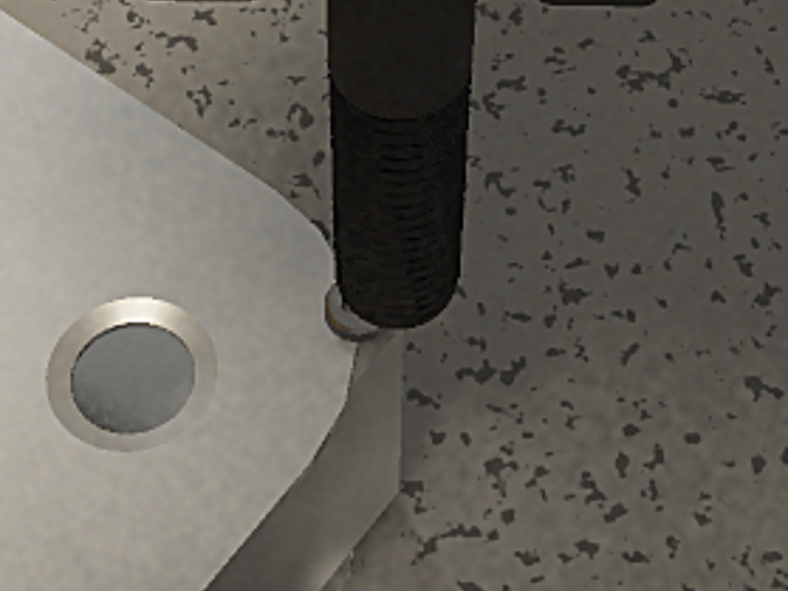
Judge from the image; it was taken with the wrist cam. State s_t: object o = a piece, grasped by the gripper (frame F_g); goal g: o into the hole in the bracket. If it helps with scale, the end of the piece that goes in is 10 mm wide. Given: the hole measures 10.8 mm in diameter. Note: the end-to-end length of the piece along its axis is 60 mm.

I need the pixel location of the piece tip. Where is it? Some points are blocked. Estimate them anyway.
[397, 276]

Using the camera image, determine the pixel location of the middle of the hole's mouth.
[132, 372]

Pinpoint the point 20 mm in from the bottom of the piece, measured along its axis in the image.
[399, 141]

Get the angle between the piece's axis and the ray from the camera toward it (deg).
28

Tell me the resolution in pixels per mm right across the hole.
11.7

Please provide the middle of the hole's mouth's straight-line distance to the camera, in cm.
17.9 cm

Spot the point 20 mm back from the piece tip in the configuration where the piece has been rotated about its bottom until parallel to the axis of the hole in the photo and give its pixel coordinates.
[399, 132]

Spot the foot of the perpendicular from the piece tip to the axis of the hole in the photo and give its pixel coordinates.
[109, 257]

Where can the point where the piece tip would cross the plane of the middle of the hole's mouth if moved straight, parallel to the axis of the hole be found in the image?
[395, 390]

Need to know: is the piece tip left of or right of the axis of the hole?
Right

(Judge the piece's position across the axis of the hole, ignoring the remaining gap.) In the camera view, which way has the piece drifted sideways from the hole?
To the right

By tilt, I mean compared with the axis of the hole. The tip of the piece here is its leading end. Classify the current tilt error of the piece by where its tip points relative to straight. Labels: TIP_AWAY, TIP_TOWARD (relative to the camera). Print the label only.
TIP_AWAY

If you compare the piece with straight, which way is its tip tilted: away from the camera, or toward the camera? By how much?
Away from the camera, 2 degrees

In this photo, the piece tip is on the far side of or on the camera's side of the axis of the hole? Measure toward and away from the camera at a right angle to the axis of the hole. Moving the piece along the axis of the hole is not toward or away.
Camera's side
